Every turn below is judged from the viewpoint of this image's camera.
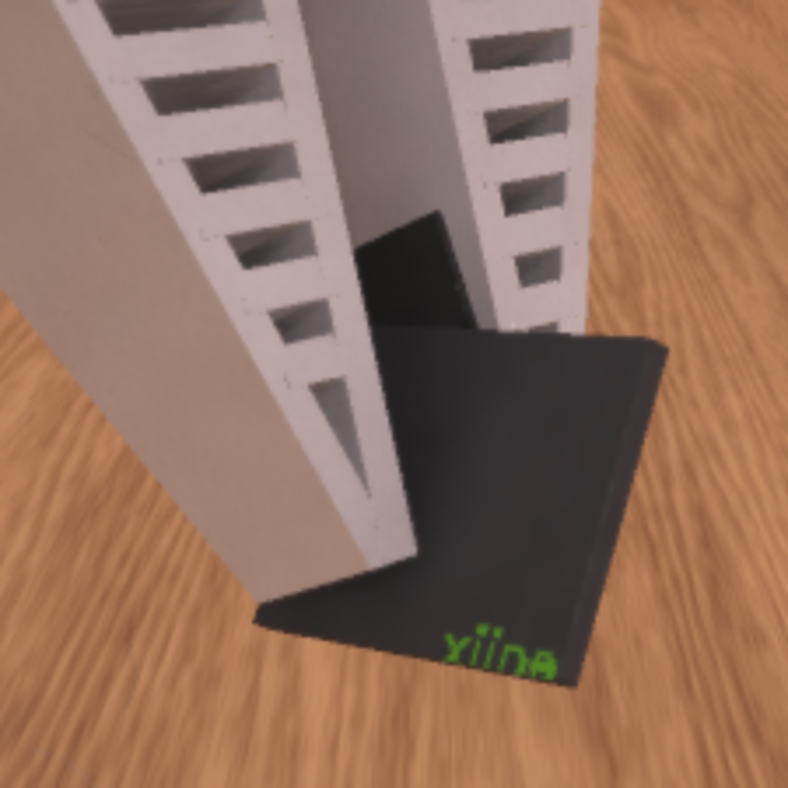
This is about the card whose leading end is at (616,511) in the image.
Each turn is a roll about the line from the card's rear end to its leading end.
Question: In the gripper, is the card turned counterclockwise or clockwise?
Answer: Clockwise
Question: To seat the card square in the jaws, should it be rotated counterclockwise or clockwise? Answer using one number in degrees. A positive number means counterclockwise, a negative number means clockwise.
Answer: 31
